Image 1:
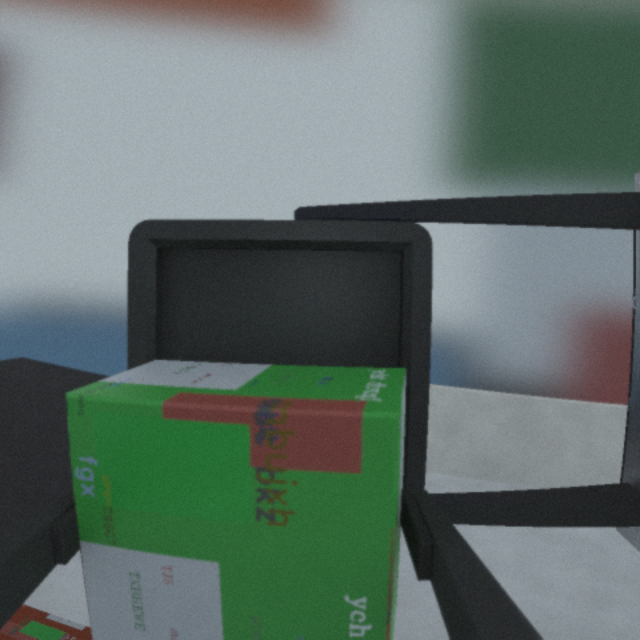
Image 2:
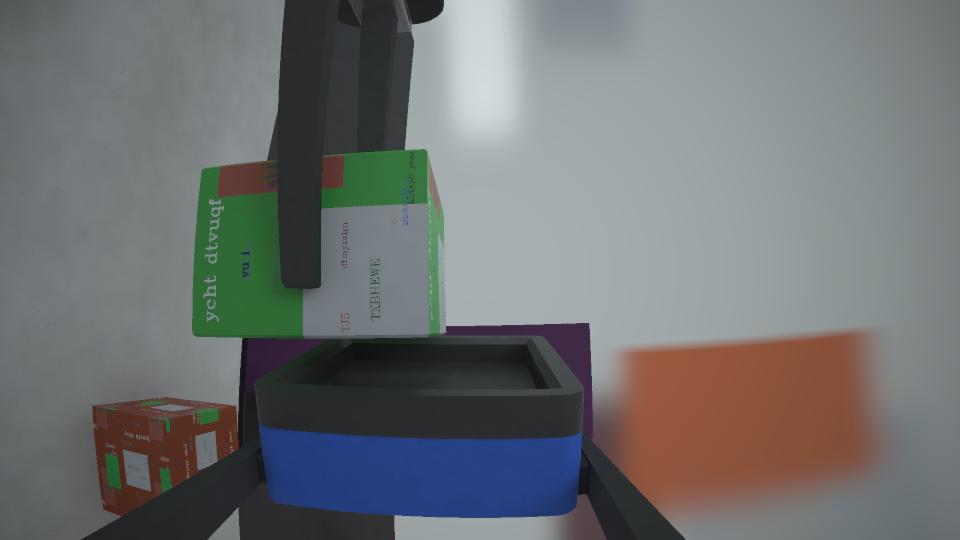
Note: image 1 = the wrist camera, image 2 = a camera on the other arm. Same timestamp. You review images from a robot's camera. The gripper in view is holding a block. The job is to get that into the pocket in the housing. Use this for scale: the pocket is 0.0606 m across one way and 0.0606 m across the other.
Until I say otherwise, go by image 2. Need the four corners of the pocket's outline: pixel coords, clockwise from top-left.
(284,380), (352,337), (525,338), (552,386)
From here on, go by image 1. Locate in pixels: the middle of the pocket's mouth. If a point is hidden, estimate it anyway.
(276,374)
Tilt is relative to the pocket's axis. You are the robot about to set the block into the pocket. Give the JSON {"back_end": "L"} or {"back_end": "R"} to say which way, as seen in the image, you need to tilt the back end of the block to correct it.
{"back_end": "R"}
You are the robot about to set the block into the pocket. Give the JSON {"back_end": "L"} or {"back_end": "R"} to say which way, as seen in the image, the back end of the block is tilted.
{"back_end": "L"}
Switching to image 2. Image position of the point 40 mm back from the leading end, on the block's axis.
(337,200)
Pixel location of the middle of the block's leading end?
(336,336)
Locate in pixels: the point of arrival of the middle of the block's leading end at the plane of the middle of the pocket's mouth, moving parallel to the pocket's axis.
(337,355)
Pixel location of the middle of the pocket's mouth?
(428,357)
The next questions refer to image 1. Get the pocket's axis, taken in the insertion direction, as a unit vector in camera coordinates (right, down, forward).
[0.02, 0.00, 1.00]
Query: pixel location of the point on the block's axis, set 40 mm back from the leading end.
(228,558)
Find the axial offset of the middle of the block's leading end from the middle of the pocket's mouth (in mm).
5.4 mm
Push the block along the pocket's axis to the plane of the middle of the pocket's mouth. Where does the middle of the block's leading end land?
(278,478)
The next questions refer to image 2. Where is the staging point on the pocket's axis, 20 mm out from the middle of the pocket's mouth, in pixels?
(427,286)
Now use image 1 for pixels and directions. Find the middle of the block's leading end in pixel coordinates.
(277,485)
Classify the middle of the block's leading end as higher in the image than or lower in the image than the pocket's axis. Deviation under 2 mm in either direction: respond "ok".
Lower
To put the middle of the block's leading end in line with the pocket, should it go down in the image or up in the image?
Up
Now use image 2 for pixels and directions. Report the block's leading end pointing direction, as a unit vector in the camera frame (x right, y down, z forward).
[0.03, 0.99, -0.12]
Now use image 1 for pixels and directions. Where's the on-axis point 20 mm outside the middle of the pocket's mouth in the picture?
(269,389)
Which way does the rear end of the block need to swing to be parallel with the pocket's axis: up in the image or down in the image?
Up
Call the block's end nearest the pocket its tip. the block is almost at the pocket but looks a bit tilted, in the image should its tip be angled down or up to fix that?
its tip should be angled down.
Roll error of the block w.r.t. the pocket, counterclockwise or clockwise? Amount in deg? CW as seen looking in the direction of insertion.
Counterclockwise, 1°
